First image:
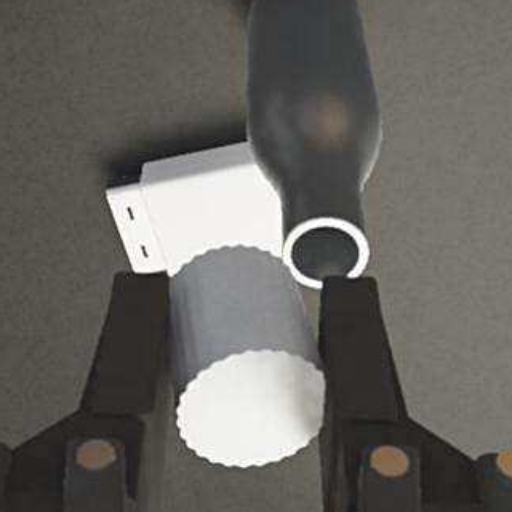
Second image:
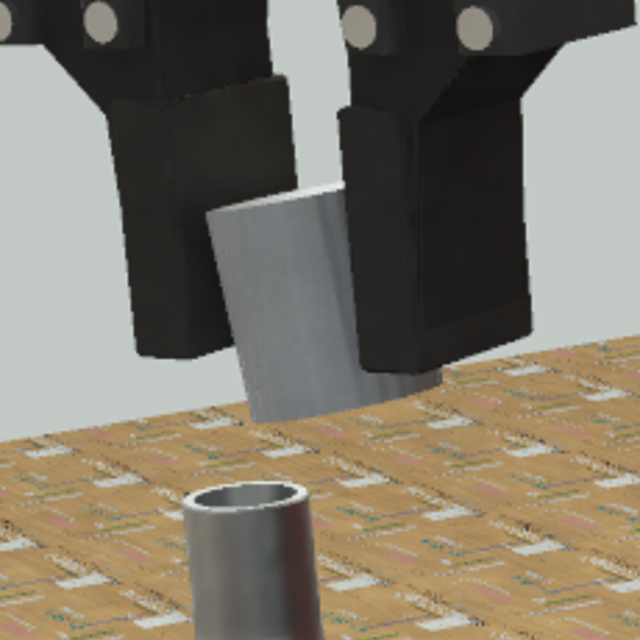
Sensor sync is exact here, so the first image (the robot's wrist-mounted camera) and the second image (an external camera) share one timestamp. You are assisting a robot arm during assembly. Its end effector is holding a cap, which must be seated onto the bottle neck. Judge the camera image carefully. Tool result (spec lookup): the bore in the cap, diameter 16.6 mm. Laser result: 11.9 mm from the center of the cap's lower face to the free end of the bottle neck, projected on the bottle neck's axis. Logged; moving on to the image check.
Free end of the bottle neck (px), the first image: (325, 254)
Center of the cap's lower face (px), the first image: (230, 299)
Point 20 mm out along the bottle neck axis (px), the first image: (332, 333)
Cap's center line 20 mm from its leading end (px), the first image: (250, 389)
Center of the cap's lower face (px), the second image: (348, 401)
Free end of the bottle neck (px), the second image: (245, 495)
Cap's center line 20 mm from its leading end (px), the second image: (310, 227)
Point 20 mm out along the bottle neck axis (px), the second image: (228, 325)
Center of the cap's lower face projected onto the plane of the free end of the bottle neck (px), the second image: (357, 504)
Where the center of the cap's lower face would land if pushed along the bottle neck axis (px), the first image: (232, 254)

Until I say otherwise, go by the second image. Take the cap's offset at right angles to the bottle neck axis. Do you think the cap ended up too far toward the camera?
Yes

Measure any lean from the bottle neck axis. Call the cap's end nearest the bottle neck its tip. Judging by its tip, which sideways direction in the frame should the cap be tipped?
Left

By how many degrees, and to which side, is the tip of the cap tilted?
7° to the right

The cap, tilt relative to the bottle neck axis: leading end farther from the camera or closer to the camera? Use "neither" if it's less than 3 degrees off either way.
Closer

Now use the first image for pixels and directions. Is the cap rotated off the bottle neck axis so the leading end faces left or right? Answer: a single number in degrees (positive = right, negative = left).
-9

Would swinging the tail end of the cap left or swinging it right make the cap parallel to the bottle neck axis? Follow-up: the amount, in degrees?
Left, 9 degrees
